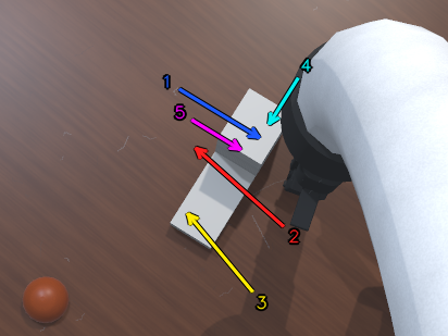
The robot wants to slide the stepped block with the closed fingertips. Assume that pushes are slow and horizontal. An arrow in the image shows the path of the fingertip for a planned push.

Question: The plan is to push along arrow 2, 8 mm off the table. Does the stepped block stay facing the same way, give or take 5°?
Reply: No.
